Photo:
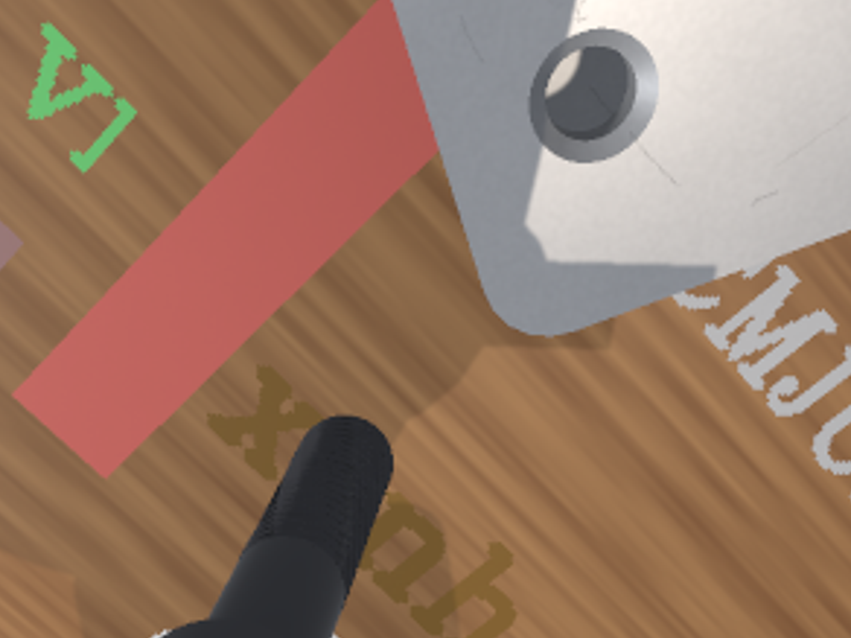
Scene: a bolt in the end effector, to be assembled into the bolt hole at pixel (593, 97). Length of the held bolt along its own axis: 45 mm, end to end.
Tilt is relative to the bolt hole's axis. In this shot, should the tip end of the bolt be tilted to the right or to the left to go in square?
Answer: It should be tilted to the left.
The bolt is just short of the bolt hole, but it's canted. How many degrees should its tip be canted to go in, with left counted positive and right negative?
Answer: +10°
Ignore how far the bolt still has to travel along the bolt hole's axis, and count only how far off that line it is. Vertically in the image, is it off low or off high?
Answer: Low
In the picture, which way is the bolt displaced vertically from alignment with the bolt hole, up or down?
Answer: Down
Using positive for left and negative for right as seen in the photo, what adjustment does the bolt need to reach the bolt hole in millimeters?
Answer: -23.0 mm
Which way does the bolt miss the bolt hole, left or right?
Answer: left
